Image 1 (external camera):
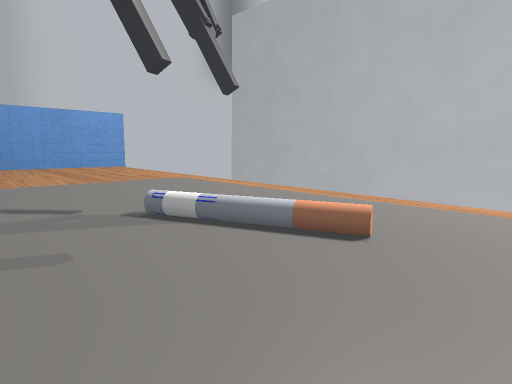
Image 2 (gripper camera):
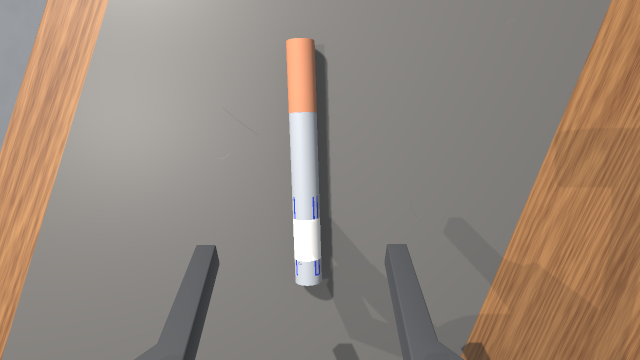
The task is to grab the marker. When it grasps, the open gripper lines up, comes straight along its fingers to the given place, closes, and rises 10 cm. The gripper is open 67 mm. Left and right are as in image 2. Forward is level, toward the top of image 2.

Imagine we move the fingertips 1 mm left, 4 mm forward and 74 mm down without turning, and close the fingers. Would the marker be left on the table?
No.
